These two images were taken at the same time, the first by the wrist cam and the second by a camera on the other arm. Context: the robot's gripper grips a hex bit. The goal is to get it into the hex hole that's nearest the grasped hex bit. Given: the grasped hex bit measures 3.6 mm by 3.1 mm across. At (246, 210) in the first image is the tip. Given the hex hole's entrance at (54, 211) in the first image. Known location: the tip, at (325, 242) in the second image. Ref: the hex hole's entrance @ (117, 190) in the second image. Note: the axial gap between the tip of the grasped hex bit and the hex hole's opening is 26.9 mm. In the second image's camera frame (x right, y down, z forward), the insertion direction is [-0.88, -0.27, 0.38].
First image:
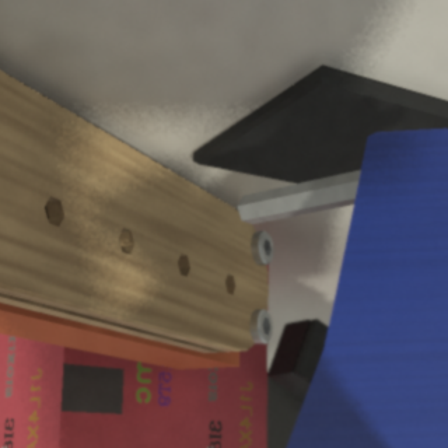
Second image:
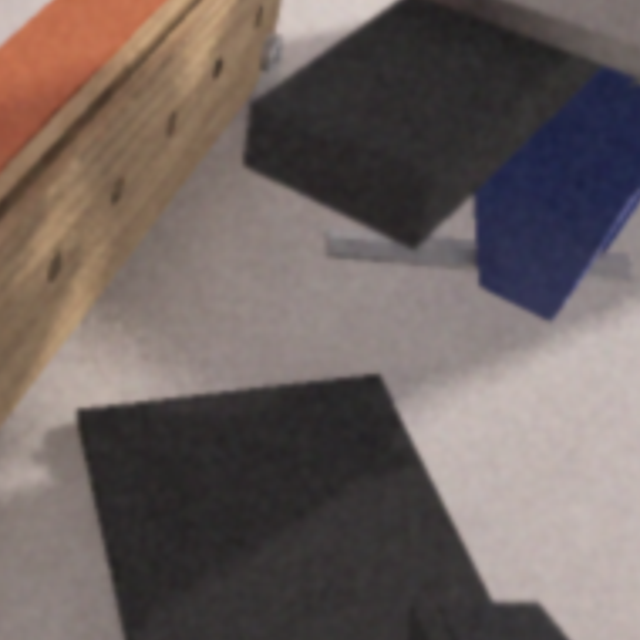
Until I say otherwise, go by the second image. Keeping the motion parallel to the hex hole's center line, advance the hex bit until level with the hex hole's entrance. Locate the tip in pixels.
(117, 176)
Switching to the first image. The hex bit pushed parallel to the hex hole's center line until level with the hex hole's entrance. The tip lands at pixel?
(54, 230)
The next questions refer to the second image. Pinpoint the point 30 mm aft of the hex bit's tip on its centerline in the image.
(596, 266)
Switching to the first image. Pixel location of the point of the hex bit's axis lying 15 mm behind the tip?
(345, 190)
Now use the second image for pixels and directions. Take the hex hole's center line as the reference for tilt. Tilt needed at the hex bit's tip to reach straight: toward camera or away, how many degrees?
Away, 13.5°
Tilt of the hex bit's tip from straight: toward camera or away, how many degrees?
Toward, 13.5°
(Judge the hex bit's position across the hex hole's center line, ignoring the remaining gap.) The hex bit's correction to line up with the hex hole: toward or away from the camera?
Away
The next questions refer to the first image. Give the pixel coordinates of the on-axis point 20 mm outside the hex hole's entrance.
(194, 196)
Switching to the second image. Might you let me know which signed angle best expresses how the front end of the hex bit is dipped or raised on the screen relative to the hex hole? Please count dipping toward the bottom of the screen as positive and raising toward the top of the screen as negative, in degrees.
+12.9°
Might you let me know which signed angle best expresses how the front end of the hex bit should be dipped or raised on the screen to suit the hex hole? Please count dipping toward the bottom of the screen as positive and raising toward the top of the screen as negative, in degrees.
-12.9°
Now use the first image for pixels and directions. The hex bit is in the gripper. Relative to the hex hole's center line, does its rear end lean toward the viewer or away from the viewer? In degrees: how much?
toward, 18.1°
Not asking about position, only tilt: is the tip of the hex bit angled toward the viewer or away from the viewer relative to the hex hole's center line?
away
